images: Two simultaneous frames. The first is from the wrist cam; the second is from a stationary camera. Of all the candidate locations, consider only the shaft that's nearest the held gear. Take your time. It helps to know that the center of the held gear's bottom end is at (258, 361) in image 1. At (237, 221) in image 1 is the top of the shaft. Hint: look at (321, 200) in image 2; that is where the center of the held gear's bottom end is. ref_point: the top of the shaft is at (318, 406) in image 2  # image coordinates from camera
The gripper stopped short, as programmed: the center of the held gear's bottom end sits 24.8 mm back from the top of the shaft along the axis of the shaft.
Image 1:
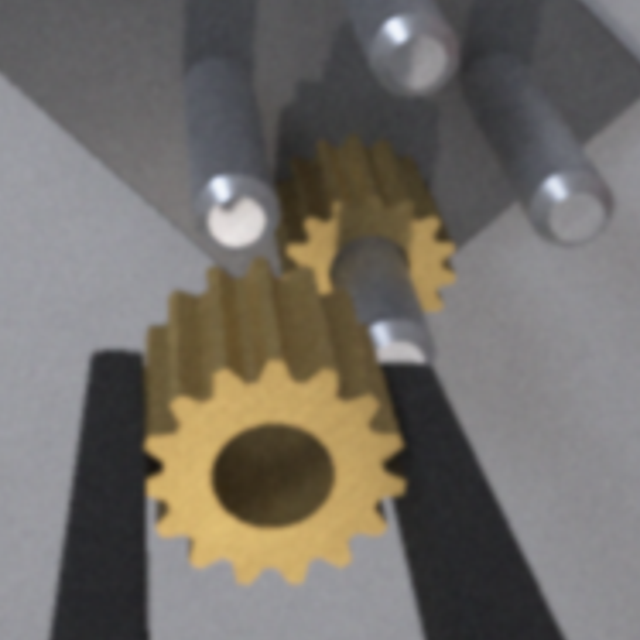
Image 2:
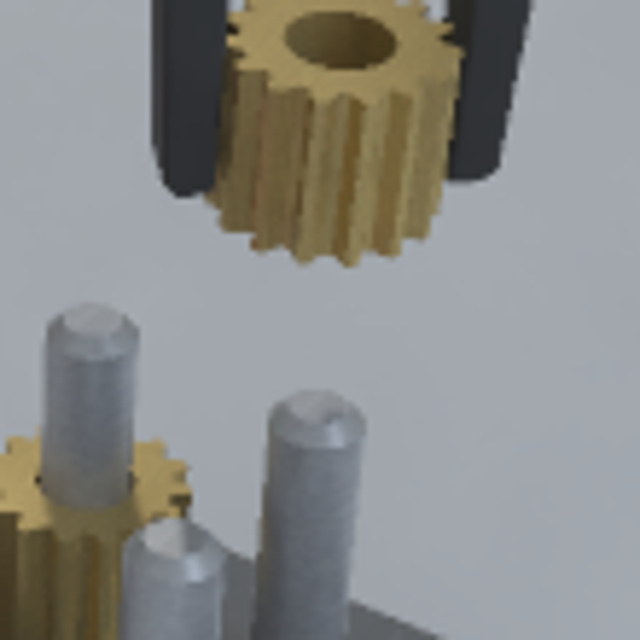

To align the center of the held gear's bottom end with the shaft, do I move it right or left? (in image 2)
Right

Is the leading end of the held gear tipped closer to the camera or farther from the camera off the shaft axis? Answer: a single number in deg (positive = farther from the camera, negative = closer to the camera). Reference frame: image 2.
1.9

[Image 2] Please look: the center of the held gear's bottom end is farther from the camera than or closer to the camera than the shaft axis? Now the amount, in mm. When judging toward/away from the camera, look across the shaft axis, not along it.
Farther, 3.3 mm

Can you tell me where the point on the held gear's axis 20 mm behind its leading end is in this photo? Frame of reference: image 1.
(272, 475)

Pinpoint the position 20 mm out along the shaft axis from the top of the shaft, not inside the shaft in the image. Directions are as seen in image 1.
(249, 308)

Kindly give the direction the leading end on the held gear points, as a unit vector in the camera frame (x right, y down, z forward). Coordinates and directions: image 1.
[-0.01, -0.31, 0.95]

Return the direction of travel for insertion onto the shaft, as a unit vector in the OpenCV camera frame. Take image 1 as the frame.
[-0.02, -0.34, 0.94]

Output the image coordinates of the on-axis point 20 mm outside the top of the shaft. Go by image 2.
(332, 255)

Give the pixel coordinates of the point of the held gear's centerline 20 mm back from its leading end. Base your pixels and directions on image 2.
(340, 41)

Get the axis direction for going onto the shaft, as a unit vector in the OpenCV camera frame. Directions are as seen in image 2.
[-0.01, 0.78, 0.62]

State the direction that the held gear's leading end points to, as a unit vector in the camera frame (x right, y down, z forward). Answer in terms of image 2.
[-0.02, 0.76, 0.65]

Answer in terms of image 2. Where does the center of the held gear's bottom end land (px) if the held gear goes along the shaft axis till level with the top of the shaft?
(304, 388)

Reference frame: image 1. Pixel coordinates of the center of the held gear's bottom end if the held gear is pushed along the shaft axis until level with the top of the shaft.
(241, 247)

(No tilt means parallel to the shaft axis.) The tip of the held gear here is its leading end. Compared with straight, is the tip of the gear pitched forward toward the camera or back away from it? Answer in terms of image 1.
The tip is pitched back away from the camera.

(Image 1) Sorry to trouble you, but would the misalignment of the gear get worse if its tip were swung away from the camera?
Yes
